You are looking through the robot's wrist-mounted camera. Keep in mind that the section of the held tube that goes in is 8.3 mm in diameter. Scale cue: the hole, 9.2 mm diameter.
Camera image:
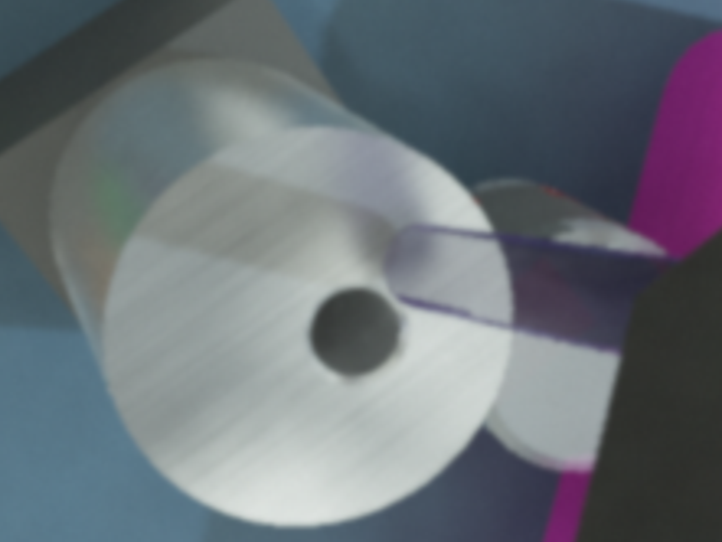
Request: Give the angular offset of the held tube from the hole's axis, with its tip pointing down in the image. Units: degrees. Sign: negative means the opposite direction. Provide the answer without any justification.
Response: +6.8
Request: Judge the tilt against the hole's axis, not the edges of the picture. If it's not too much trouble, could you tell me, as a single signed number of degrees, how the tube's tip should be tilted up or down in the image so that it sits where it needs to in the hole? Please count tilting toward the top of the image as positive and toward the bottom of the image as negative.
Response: +6.8°
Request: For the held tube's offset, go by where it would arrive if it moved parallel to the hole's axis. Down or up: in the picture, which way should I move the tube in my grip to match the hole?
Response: down
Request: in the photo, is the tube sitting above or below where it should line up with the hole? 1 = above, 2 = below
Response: 1
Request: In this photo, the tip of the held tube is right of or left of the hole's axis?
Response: Right
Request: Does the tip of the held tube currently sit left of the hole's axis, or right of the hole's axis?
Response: Right
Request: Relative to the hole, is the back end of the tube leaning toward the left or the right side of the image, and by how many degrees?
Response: Toward the right side, 9.3 degrees
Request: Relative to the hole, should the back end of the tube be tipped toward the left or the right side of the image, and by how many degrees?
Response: Toward the left side, 9.3 degrees
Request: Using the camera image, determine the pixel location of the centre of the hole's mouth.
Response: (357, 334)
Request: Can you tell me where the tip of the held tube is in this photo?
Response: (419, 265)
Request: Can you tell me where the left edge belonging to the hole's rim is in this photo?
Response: (310, 338)
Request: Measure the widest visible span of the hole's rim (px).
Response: 94 px
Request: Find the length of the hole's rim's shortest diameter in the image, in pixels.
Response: 88 px
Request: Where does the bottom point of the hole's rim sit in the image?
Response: (359, 378)
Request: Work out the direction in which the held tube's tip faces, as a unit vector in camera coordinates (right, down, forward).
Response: [-0.53, -0.09, 0.84]
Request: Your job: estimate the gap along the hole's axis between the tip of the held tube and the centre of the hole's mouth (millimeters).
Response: 4.4 mm
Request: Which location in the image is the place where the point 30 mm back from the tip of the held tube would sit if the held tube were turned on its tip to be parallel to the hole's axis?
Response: (514, 342)
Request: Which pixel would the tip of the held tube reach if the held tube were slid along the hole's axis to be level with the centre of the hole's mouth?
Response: (407, 256)
